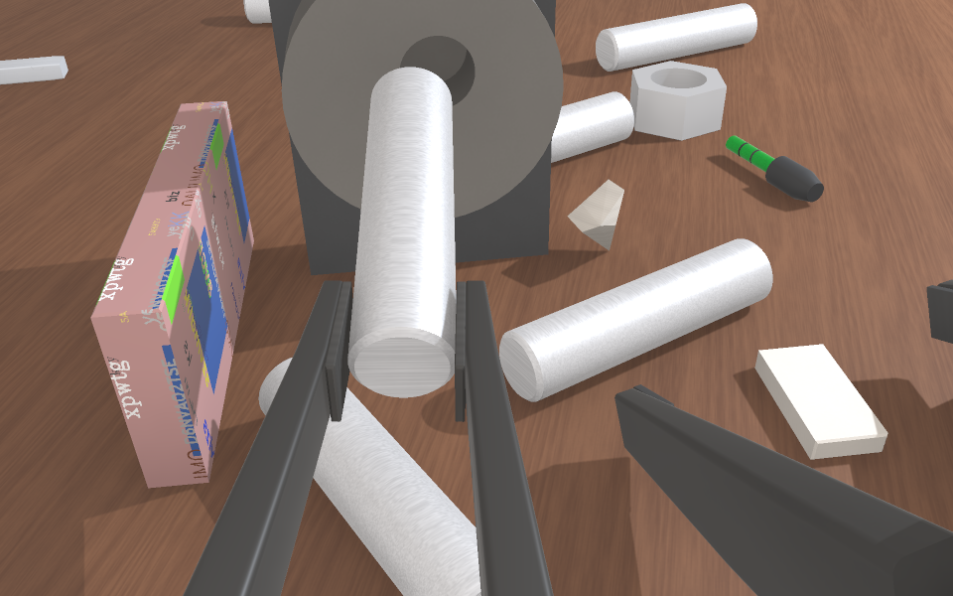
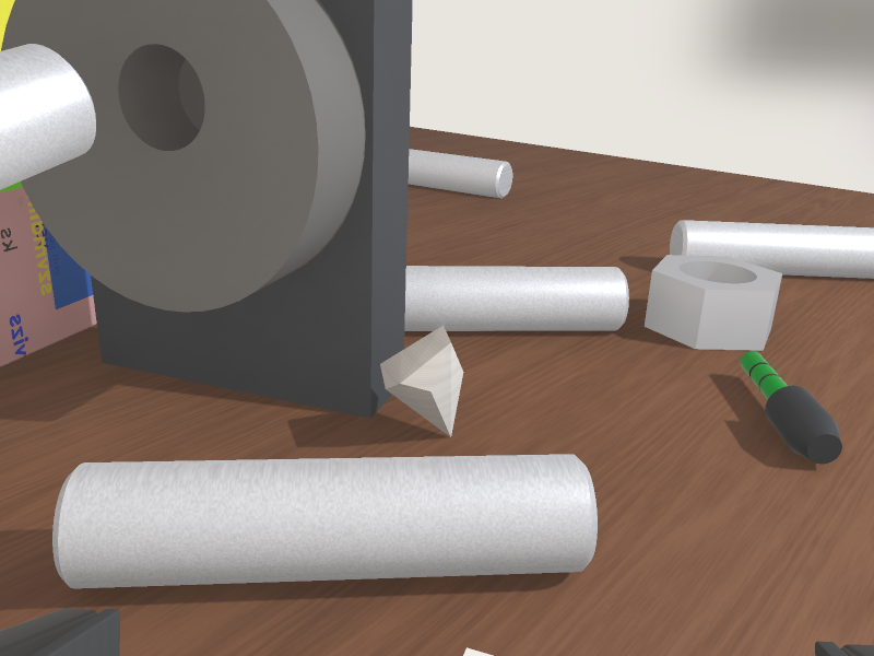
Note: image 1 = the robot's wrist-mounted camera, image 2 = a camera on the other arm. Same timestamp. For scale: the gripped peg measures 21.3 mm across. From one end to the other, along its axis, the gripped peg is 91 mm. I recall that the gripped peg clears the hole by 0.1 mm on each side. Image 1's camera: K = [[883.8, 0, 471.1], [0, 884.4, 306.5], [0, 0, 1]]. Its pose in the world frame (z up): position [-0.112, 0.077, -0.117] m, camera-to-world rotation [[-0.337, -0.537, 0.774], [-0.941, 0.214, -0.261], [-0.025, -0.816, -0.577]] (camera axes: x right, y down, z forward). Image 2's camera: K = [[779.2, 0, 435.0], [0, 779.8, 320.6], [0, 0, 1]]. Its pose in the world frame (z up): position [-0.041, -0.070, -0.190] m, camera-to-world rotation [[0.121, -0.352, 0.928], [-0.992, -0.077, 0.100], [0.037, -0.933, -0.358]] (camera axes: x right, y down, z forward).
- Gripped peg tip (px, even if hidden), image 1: [411, 99]
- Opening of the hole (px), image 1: [437, 73]
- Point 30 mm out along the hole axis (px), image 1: [448, 115]
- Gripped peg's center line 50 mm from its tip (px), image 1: [407, 226]
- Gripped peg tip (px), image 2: [57, 100]
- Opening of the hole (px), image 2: [160, 98]
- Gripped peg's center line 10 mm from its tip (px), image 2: [13, 115]
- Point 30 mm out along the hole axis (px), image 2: [49, 111]
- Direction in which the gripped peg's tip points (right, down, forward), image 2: [0.43, -0.49, 0.76]
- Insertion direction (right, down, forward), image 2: [0.33, -0.33, 0.88]
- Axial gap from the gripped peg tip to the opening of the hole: 19.2 mm
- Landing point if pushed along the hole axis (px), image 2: [126, 93]
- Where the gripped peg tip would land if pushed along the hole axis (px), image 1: [407, 73]
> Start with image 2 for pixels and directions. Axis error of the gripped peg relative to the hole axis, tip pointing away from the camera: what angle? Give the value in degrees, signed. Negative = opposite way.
-7
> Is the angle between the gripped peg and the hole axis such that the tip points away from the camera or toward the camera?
Toward
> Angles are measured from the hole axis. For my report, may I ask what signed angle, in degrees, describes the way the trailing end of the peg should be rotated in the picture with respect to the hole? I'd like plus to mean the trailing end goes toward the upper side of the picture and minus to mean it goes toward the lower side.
+11°
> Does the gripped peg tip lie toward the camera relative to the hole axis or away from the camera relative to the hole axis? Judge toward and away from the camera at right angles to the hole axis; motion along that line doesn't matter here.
Away
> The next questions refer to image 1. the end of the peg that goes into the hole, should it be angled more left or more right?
left
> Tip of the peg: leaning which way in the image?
Right
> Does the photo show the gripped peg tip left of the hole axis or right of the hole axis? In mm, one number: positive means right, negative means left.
-8.4
